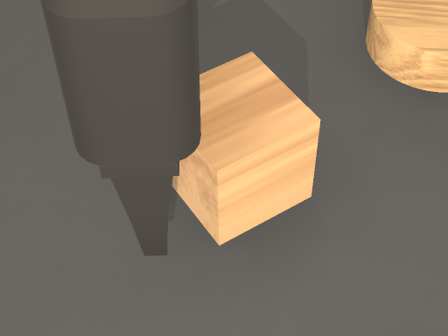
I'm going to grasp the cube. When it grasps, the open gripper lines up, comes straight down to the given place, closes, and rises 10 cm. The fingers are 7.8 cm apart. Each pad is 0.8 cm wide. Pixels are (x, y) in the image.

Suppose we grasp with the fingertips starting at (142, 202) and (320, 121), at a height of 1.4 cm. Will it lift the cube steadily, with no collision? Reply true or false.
true
